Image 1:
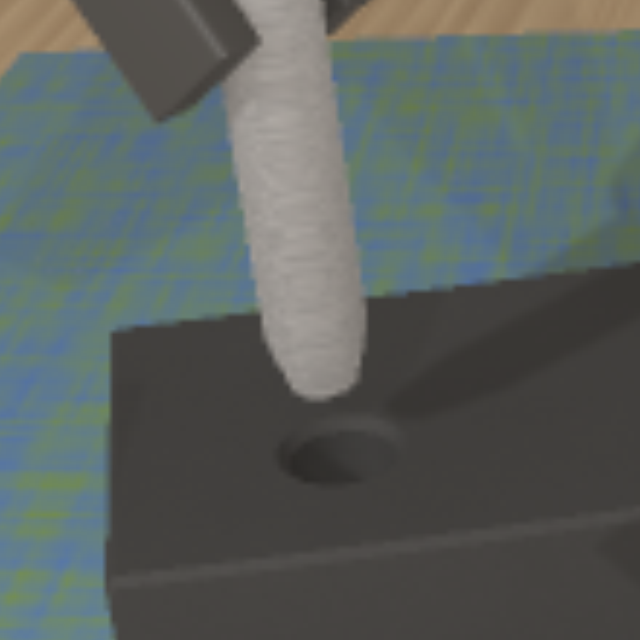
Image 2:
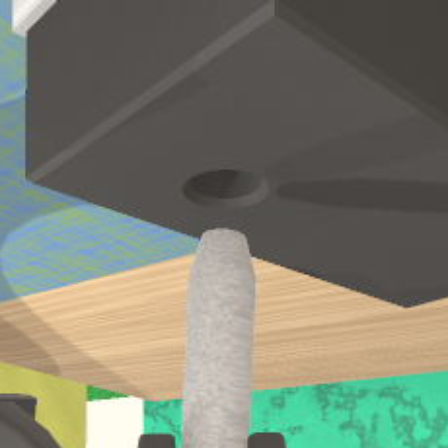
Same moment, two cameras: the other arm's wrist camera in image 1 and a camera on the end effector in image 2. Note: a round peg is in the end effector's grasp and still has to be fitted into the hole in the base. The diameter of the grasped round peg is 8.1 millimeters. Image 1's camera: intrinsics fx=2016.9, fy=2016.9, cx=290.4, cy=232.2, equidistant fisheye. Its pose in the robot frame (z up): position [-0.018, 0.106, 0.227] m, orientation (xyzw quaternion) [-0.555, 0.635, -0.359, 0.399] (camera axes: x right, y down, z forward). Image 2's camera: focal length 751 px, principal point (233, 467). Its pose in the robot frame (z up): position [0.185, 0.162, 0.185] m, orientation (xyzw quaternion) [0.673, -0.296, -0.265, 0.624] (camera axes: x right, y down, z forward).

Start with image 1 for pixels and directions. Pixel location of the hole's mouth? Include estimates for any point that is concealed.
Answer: (342, 449)
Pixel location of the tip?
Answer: (323, 379)
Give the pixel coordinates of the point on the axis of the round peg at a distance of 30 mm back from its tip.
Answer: (268, 27)
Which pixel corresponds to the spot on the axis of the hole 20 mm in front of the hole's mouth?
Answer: (316, 223)
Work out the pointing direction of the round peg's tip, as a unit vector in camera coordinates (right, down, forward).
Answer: [0.14, 0.88, 0.46]
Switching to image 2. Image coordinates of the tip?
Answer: (224, 237)
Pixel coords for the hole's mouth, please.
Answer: (225, 190)
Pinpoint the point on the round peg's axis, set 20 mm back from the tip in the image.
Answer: (216, 401)
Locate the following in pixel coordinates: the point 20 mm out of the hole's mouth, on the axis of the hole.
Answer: (227, 351)
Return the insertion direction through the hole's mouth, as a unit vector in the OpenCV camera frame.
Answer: [-0.01, -1.00, 0.08]
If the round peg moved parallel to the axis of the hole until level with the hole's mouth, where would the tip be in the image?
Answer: (223, 187)
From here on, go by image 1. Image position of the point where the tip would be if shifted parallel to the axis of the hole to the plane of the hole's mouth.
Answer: (331, 447)
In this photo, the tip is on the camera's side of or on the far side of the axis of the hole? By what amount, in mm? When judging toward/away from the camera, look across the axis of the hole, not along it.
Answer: far side, 0.4 mm
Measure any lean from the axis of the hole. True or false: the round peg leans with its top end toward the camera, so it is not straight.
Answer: True
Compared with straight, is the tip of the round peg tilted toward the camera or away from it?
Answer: The tip is tilted 2° away from the camera.
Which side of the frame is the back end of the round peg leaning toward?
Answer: Left
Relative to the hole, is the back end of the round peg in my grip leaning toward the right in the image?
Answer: No
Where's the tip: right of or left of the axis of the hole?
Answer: left
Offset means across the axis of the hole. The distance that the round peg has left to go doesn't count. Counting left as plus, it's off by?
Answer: 0.8 mm
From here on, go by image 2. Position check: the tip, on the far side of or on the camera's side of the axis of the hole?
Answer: camera's side
